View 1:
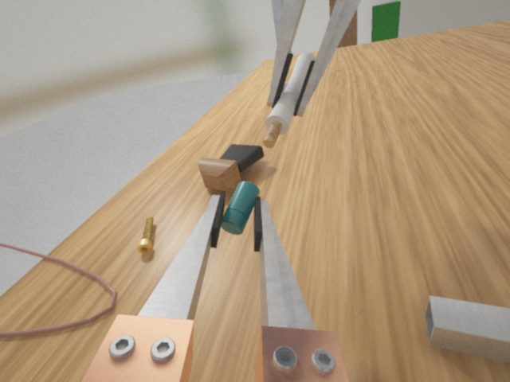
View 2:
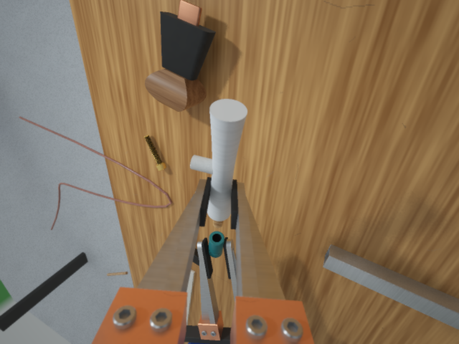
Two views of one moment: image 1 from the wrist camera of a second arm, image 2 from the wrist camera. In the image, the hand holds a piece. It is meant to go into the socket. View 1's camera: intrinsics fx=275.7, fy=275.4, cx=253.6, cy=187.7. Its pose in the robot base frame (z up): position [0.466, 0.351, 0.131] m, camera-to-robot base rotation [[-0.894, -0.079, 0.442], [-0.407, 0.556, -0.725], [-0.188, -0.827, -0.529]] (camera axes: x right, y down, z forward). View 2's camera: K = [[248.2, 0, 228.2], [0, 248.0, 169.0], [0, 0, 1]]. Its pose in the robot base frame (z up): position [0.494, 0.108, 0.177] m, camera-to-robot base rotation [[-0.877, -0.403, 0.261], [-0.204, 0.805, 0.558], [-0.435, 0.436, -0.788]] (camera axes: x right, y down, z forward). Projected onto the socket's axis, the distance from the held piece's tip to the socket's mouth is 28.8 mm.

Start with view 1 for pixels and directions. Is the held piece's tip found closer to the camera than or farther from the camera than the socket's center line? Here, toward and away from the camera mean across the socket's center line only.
Closer

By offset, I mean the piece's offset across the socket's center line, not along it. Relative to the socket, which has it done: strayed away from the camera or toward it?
toward

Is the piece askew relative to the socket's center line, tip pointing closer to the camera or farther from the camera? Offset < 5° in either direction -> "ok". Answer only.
ok

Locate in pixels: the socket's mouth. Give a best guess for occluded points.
(249, 188)

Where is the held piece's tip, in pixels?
(268, 144)

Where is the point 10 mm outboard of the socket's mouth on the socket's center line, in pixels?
(256, 173)

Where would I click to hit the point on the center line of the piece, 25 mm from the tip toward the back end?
(281, 115)

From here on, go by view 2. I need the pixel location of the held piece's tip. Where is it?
(217, 223)

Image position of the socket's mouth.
(216, 237)

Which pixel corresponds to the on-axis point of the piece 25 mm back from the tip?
(220, 201)

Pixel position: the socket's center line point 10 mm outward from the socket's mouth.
(217, 231)

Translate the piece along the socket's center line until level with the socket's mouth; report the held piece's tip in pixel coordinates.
(216, 243)

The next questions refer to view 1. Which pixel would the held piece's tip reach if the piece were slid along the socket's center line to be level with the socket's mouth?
(250, 183)

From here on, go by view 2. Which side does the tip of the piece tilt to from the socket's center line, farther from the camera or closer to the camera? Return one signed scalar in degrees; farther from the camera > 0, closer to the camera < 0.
0
